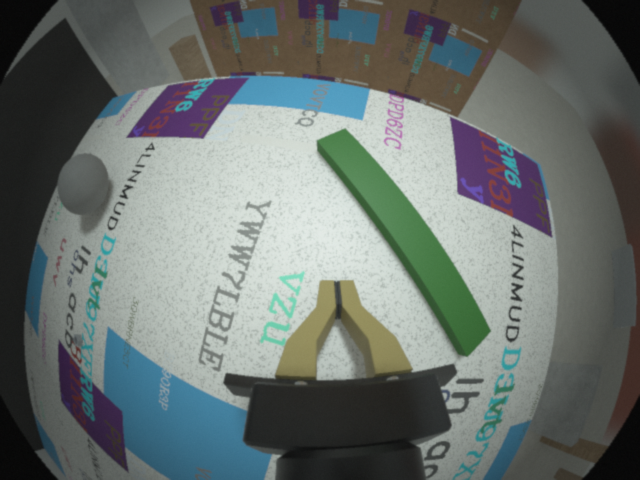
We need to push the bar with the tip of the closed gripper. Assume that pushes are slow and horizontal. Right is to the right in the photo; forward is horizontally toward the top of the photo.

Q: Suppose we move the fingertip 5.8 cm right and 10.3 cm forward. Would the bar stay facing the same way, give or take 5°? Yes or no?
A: No
